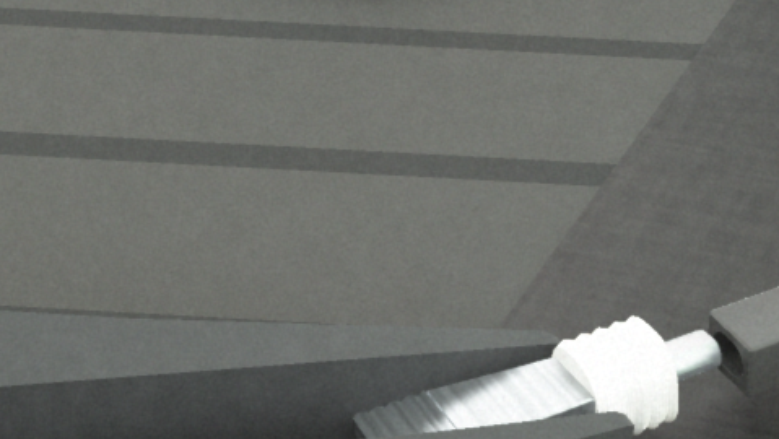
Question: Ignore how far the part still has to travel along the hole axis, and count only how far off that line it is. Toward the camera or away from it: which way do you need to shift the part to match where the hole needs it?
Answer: Toward
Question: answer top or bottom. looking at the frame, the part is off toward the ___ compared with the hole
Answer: top
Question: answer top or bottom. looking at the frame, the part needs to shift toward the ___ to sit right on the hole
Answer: bottom
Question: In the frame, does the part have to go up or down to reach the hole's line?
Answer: It has to go down in the frame.
